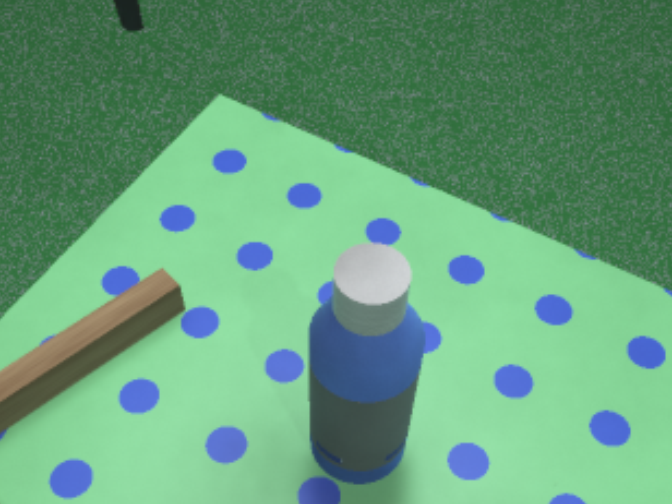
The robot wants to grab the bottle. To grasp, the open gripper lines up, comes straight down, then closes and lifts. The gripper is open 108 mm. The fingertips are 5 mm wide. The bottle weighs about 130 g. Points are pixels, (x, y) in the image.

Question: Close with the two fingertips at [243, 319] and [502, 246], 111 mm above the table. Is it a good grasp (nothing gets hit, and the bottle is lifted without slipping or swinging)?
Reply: No.
